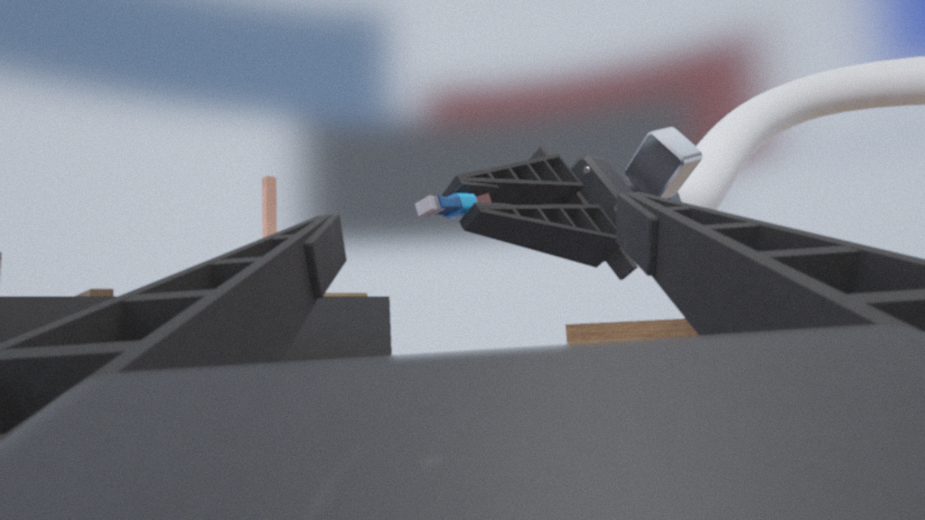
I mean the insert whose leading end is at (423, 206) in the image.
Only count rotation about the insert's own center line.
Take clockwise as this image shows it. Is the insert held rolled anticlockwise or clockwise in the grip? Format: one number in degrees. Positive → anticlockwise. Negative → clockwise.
-21
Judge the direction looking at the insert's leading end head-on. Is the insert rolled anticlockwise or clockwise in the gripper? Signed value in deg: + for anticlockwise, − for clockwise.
-21
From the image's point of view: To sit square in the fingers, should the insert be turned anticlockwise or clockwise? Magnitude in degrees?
Anticlockwise, 21°
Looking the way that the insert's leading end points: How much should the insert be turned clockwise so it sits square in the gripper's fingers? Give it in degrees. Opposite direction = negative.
21
